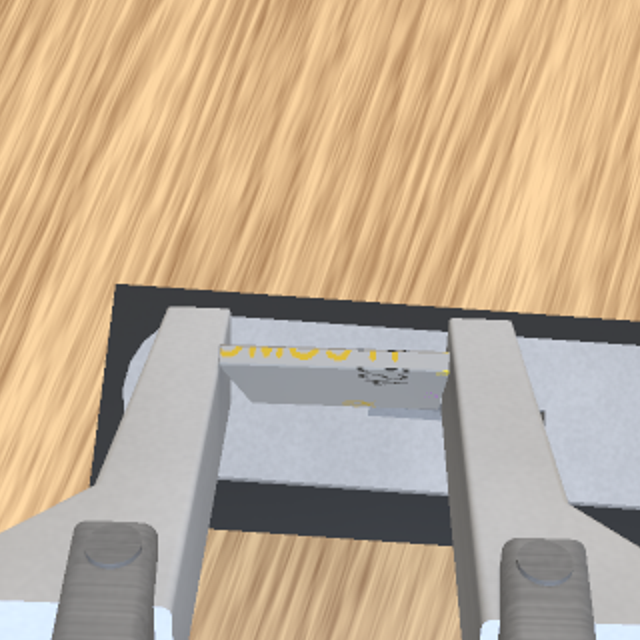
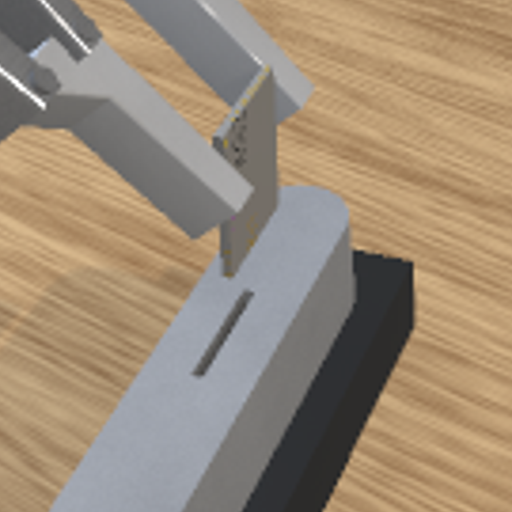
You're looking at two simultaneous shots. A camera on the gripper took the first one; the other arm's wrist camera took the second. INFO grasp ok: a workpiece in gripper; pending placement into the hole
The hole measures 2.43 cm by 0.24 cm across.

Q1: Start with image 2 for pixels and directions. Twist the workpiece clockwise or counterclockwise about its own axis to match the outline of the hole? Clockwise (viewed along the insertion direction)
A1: clockwise
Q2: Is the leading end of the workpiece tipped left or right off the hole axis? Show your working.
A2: Leading end at (251, 240)
30 mm back along its center line: (244, 109)
If it were straight, that would be at (235, 112)
The difference has a component of 9.1 px right
At about 5.59 px/mm, that's 9.1 / 5.59 = 1.6 mm
Its back end leans asin(1.6 / 30) = 3° that way, so its leading end points left
Final answer: left
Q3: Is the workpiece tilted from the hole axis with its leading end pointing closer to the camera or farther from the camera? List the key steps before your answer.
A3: If it were straight, the workpiece would be seen about 50° from end-on
It's seen about 52° from end-on
Its back end leans 52 - 50 = 2° farther from the camera, so its leading end points closer to the camera
Final answer: closer
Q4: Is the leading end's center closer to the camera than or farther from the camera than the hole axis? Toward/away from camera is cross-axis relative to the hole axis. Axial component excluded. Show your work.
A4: Leading end at (251, 240), hole at (223, 332)
Gap along the axis ≈ 10.1 mm
Pushed straight in, it lands at (256, 279)
Its miss has a component of 47.8 px farther from the camera
Scale that way ≈ 3.51 px/mm
Offset = 47.8 / 3.51 = 13.6 mm
Final answer: farther
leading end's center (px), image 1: (345, 398)
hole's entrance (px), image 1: (456, 412)
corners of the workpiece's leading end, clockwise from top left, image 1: (253, 386), (438, 393), (438, 409), (252, 403)
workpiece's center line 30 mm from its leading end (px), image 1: (334, 360)
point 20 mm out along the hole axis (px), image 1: (473, 399)
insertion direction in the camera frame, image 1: [-0.02, 0.29, 0.96]
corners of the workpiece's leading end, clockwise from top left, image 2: (269, 203), (279, 205), (232, 279), (222, 277)
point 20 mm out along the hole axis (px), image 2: (212, 251)
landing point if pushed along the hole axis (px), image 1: (344, 404)
